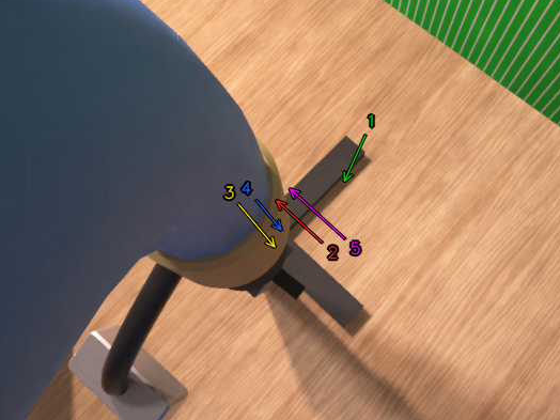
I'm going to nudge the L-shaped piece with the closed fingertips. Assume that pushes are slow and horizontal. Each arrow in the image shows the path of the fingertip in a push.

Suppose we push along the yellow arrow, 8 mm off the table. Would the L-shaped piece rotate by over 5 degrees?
Yes
